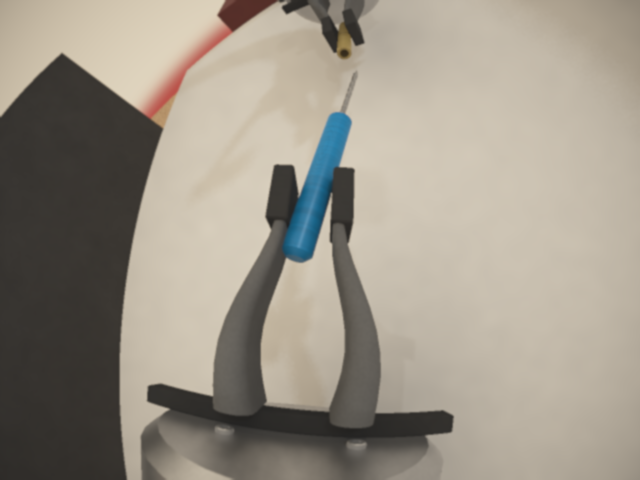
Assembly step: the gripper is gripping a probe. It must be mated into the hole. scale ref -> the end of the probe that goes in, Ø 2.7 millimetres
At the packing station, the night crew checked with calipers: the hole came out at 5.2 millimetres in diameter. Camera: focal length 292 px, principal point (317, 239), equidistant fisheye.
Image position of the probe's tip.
(356, 70)
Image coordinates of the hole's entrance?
(344, 53)
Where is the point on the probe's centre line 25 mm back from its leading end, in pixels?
(347, 99)
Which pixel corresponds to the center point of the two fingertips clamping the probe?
(314, 180)
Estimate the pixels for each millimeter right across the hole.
1.8
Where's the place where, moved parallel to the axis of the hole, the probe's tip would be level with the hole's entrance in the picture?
(355, 51)
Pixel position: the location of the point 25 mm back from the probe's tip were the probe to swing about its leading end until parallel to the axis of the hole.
(358, 95)
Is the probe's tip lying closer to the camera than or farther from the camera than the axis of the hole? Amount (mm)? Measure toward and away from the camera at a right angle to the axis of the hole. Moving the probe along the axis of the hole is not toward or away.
1 mm closer
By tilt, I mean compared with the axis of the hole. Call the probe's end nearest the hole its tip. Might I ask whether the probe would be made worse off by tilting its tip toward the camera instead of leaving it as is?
Yes
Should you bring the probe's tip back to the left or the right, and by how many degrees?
The left, 11°
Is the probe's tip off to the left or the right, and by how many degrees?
The right, 11°
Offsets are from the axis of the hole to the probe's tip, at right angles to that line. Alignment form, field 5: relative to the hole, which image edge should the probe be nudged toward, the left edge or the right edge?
Left edge
